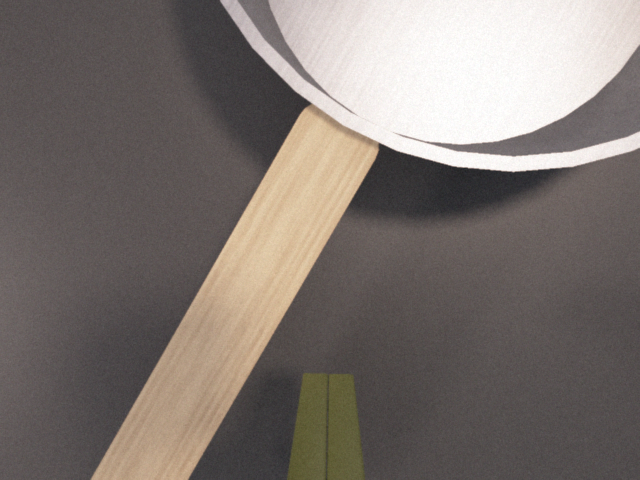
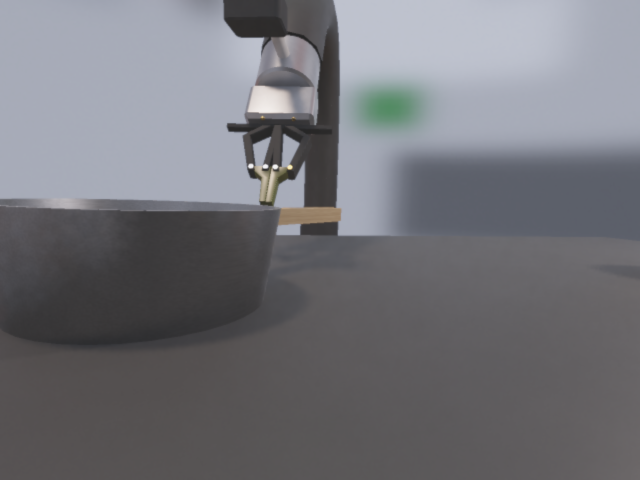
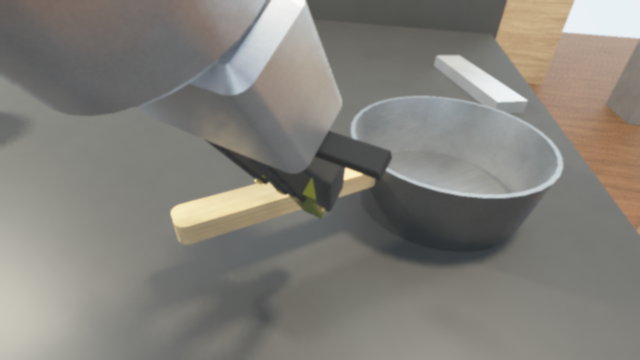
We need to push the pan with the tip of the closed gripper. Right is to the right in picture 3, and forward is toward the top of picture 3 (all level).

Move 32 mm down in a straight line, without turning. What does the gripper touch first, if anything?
Nothing
